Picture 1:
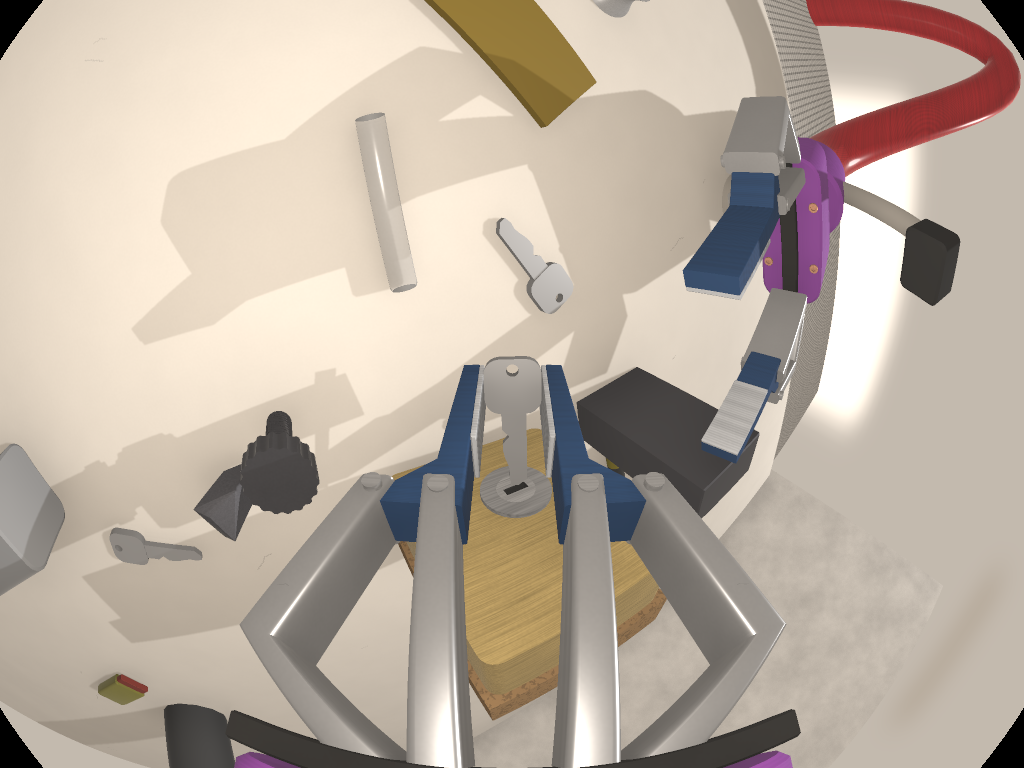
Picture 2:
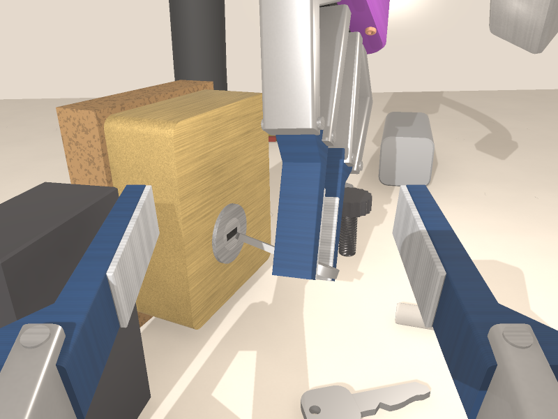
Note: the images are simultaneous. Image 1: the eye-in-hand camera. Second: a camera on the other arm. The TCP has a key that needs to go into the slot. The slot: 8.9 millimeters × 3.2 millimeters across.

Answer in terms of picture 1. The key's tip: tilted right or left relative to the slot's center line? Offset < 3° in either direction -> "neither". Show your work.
Tip at [515, 482]
30 mm back along its center line: [513, 406]
If it were straight, that would be at [514, 412]
The difference has a component of 1.6 px left
At about 3.1 px/mm, that's 1.6 / 3.1 = 0.5 mm
Its rear end leans asin(0.5 / 30) = 1° that way, so its tip points right
Final answer: neither
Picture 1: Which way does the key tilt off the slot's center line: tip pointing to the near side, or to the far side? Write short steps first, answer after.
Tip at [515, 482]
30 mm back along its center line: [513, 406]
If it were straight, that would be at [514, 412]
The difference has a component of 7.7 px to the far side
At about 1.62 px/mm, that's 7.7 / 1.62 = 4.8 mm
Its rear end leans asin(4.8 / 30) = 9° that way, so its tip points to the near side
Final answer: Near side
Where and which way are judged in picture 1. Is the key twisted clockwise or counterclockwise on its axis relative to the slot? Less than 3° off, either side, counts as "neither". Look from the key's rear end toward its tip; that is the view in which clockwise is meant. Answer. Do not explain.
Clockwise
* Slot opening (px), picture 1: [515, 488]
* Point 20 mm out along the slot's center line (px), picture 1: [515, 444]
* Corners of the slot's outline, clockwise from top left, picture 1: [503, 490], [523, 481], [528, 486], [507, 495]
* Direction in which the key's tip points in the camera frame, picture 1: [0.03, 0.95, 0.32]
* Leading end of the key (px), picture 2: [237, 235]
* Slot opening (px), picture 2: [232, 233]
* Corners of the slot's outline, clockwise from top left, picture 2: [226, 234], [237, 226], [237, 233], [227, 241]
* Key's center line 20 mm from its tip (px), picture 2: [277, 251]
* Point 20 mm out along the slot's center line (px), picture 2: [273, 242]
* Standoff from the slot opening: 2.6 mm
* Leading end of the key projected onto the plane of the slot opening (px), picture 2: [232, 234]
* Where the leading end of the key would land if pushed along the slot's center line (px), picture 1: [515, 487]
